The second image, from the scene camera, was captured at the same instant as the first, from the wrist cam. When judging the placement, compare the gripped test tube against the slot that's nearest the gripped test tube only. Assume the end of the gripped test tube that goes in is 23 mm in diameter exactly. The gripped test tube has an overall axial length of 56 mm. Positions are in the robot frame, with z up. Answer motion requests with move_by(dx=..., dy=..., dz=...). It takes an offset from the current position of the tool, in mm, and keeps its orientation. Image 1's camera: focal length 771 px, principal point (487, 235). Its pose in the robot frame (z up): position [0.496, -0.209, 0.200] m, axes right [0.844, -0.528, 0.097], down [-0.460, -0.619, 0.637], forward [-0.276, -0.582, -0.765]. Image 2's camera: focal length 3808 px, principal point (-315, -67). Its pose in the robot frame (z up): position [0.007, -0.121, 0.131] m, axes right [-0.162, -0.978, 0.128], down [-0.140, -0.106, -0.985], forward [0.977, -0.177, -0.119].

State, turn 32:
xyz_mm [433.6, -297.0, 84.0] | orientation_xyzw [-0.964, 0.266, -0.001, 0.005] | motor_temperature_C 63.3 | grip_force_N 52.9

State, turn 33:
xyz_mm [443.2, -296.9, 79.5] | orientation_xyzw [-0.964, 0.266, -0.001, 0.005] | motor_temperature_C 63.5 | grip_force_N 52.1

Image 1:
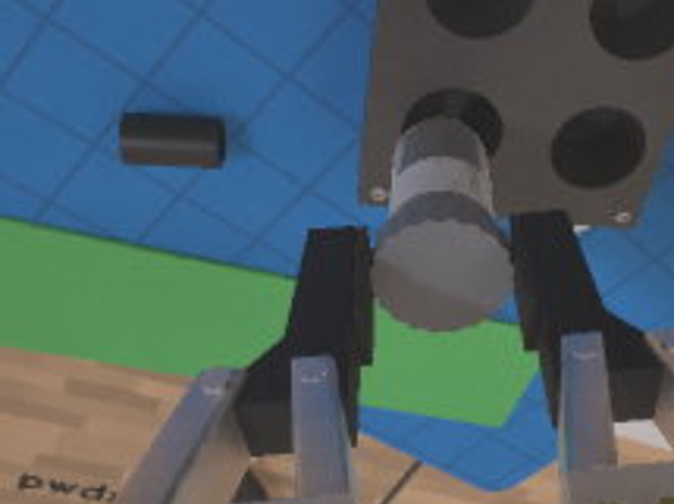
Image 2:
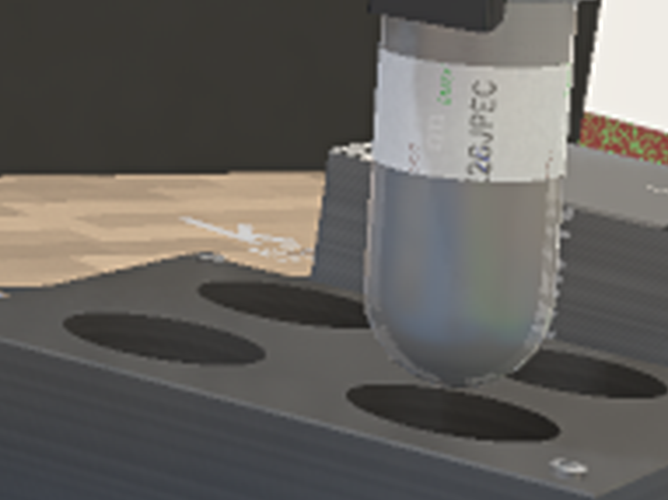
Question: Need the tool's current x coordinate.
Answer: 443.2
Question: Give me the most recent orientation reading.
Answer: [-0.964, 0.266, -0.001, 0.005]
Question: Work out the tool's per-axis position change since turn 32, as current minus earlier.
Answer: [9.6, 0.1, -4.5]
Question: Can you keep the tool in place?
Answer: move_by(dx=0.0, dy=0.0, dz=0.0)
